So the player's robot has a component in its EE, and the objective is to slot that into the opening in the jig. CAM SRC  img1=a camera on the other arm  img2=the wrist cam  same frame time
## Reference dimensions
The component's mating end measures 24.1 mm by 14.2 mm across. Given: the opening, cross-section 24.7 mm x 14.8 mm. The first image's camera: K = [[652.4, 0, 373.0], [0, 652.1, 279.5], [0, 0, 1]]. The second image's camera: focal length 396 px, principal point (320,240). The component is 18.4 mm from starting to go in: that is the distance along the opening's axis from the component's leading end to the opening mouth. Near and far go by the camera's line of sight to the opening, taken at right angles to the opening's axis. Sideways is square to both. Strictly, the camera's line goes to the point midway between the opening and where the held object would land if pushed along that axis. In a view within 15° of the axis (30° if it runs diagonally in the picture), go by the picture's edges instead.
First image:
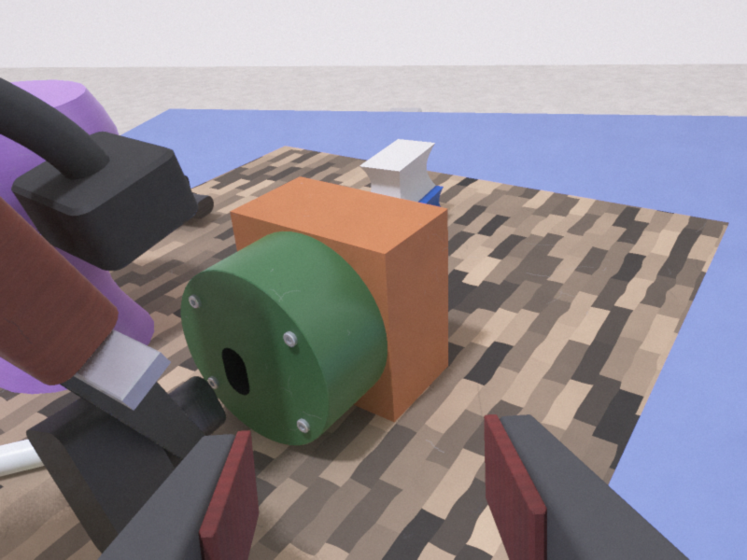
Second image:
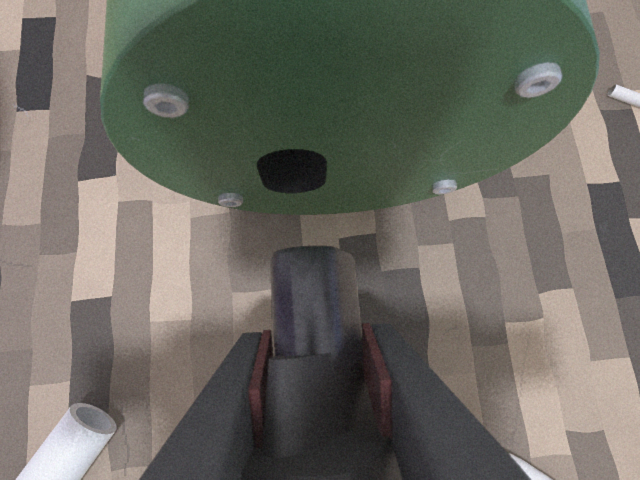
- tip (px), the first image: (209,399)
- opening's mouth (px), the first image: (235,371)
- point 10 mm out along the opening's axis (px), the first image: (218,384)
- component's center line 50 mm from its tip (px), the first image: (106,480)
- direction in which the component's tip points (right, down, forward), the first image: [0.57, -0.45, 0.69]
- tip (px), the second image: (313,255)
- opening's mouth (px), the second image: (293,174)
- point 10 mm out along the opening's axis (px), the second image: (295,217)
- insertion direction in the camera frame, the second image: [-0.07, -0.97, 0.23]
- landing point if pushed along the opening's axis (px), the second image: (308,174)
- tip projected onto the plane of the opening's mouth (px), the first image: (241,375)
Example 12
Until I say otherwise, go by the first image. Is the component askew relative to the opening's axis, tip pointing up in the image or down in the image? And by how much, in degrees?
up, 1°
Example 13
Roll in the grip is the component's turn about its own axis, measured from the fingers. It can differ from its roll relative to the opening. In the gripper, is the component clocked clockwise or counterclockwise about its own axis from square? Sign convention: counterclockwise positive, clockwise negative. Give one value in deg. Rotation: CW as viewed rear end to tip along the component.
22
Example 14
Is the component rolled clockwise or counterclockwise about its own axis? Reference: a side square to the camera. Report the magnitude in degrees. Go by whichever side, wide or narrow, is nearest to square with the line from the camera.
clockwise, 22°
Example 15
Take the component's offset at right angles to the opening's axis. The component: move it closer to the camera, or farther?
Farther
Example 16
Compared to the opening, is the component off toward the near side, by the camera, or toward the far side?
Toward the near side, 2.1 mm.
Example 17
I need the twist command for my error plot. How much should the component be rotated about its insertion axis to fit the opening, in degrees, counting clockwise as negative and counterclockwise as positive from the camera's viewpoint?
-22°
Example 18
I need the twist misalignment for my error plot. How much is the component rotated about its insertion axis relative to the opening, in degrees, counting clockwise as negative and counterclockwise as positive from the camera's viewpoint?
22°
